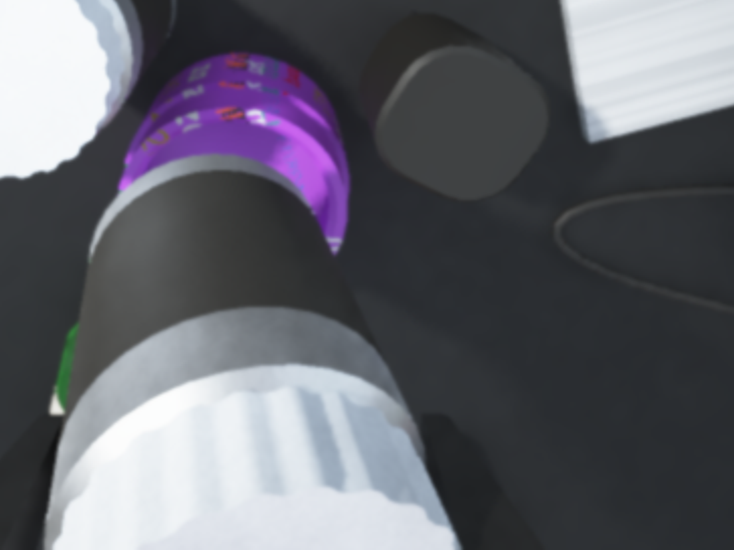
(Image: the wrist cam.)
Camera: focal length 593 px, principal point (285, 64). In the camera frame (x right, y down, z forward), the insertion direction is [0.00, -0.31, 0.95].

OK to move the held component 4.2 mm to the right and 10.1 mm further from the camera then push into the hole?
Not yet. Swing the held component's tail end 12 degrees to the left and 3 degrees further from the camera, pivoting on its leading end. Then make that move, and slide it straight in.
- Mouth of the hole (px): (232, 213)
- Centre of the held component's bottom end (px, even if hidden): (208, 251)
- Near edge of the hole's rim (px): (248, 126)
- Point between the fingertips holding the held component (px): (244, 426)
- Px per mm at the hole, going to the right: 3.6
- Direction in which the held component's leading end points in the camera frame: [-0.21, -0.30, 0.93]
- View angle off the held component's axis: 35 degrees
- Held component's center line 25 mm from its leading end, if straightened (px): (191, 337)
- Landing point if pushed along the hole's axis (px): (222, 179)
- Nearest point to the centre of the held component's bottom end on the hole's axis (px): (220, 292)
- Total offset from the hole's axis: 11.0 mm
